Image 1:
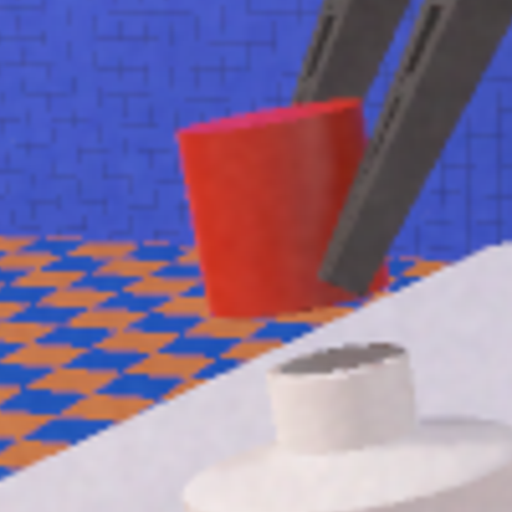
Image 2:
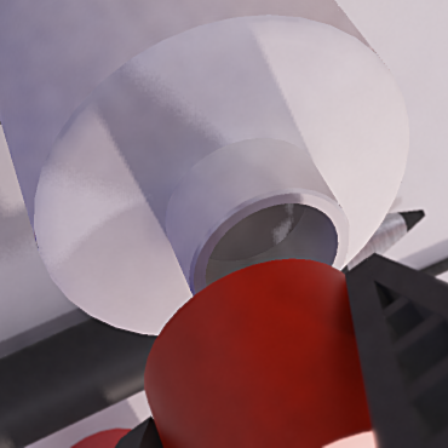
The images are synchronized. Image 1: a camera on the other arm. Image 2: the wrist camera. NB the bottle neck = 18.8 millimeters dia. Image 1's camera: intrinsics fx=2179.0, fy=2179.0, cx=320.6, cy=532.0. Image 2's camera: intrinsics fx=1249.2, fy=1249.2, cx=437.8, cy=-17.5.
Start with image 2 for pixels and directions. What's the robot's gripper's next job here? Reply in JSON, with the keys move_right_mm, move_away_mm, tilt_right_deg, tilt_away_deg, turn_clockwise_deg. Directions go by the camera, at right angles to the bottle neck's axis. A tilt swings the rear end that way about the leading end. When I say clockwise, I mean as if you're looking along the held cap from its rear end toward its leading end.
{"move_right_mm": 5.6, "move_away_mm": -2.6, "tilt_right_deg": 0, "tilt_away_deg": 0, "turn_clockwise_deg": 0}

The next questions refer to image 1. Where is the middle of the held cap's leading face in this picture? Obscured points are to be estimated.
[299, 298]

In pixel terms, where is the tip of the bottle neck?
[336, 360]

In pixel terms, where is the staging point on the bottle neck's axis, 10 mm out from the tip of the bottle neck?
[324, 285]

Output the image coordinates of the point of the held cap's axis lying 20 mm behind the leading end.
[274, 147]

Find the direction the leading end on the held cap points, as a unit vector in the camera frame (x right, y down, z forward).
[0.16, 0.95, 0.26]

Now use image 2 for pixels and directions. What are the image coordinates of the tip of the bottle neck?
[273, 260]

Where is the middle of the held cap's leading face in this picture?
[258, 349]

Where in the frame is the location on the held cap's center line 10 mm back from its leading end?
[290, 418]

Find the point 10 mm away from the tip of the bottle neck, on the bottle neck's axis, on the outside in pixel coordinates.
[304, 321]

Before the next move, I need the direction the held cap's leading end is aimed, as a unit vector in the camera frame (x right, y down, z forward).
[-0.43, -0.46, 0.78]

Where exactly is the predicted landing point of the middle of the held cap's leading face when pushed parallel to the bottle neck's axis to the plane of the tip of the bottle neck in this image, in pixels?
[234, 299]

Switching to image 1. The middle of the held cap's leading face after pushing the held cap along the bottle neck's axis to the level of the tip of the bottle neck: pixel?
[309, 357]

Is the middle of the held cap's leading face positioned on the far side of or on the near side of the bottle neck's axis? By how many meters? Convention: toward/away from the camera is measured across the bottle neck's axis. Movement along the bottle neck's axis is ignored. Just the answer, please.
Far side, 0.005 m

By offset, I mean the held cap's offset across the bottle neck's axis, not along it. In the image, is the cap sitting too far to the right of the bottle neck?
No

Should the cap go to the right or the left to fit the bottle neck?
It should go to the right.
